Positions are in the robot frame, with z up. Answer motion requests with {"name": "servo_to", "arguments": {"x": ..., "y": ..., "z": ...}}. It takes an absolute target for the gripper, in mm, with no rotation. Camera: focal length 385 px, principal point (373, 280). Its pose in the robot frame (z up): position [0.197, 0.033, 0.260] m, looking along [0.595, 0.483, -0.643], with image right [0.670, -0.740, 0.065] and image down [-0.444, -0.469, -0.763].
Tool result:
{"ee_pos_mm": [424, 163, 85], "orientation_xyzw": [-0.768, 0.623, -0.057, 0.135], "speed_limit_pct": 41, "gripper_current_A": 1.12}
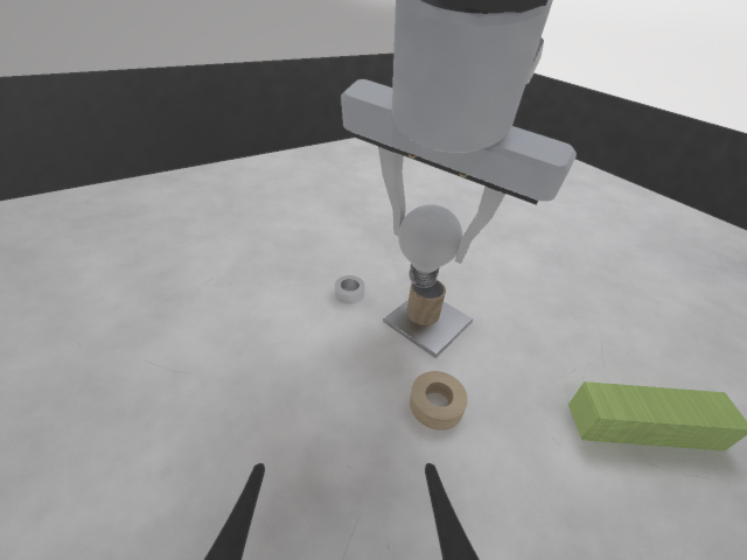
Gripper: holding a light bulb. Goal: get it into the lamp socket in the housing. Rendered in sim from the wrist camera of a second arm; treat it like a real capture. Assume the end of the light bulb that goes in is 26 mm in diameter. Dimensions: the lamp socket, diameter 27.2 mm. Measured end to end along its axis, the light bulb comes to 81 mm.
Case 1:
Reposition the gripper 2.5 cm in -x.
{"name": "servo_to", "arguments": {"x": 399, "y": 163, "z": 85}}
